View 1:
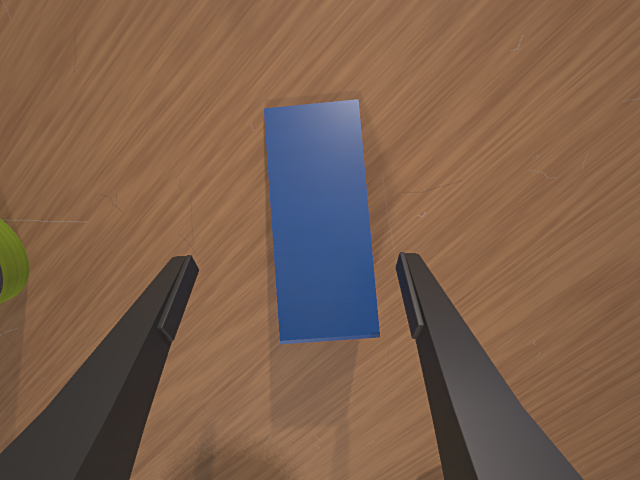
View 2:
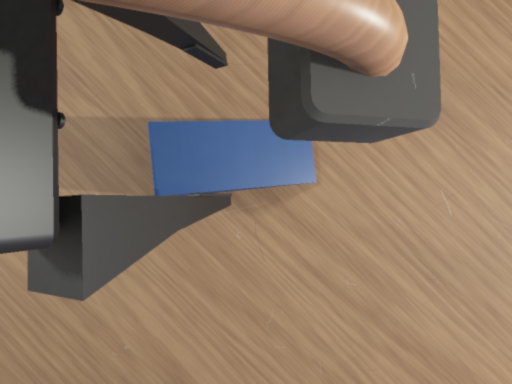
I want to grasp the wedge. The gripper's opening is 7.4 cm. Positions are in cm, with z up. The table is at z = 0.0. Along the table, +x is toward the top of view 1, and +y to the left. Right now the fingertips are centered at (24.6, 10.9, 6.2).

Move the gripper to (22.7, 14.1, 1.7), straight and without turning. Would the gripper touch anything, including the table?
Yes.

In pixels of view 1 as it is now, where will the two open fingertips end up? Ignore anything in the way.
(176, 264) and (312, 262)

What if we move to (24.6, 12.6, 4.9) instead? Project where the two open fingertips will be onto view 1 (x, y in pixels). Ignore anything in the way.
(168, 250) and (347, 248)

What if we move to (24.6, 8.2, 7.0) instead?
(263, 270) and (482, 268)
